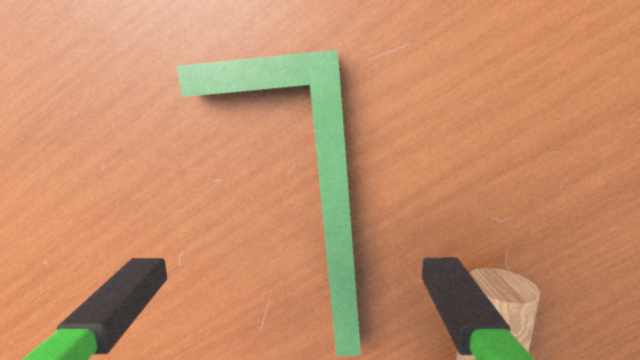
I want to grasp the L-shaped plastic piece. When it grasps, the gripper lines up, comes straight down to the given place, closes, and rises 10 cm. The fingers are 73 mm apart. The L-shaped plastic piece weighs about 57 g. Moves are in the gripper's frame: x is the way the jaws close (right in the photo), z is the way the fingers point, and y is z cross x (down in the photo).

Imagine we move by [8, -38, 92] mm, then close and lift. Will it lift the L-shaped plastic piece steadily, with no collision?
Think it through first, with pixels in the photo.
Open fingertips: [250, 111] and [395, 109]
Their height above the table: 10 mm
Way in: clear.
The fingers overlap it by 10 mm from their tips.
Width at the pads: 14 mm
Once gripped, the pads press on it about 5° from head-on.
Weight: about 57 g
Center of mass: [314, 179], 37 mm horizontally from the middle of where it's gripped
The pads can hold that.
Answer: Yes.

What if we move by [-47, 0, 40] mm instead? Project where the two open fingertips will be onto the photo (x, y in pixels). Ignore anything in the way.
[91, 218] and [275, 218]

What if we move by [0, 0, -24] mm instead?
[122, 321] and [449, 321]

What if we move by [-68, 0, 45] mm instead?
[49, 214] and [226, 213]
